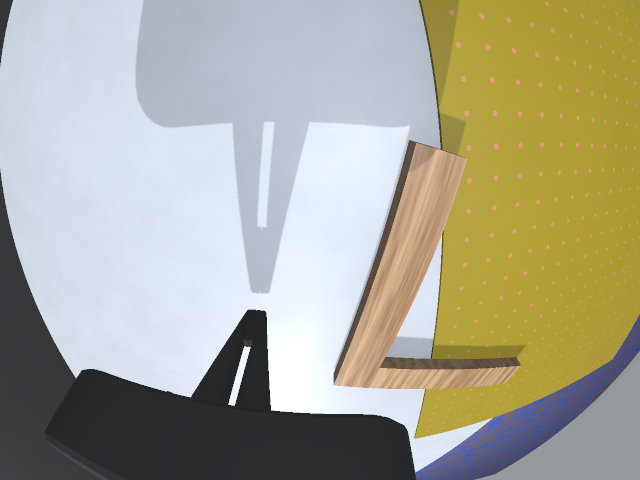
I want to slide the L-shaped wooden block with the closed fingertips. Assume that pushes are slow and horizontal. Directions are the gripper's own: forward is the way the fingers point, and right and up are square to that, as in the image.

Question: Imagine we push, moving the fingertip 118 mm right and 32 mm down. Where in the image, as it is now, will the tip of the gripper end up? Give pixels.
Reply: (436, 350)

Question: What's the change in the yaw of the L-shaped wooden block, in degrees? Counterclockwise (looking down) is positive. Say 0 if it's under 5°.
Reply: 9
